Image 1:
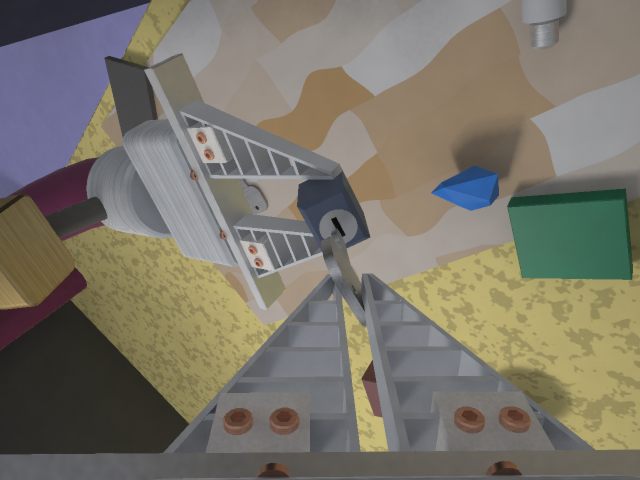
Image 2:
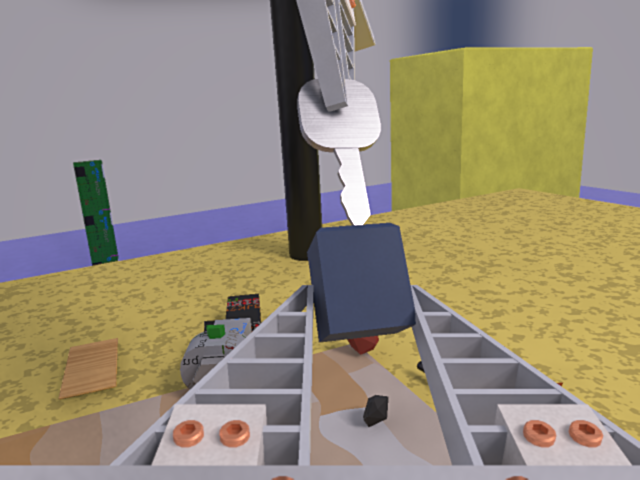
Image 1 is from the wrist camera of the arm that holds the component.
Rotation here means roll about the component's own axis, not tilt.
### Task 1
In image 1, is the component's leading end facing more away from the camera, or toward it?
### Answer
Away

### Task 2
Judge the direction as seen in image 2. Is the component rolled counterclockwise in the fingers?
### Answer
No

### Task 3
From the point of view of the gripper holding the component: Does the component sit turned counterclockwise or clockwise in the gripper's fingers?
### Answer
Counterclockwise

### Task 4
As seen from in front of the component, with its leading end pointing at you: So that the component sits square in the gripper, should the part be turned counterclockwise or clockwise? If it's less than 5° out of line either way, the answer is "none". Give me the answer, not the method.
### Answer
Counterclockwise

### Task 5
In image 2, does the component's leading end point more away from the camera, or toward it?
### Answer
Toward

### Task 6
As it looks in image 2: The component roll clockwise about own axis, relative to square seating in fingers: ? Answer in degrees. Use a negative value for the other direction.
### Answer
30
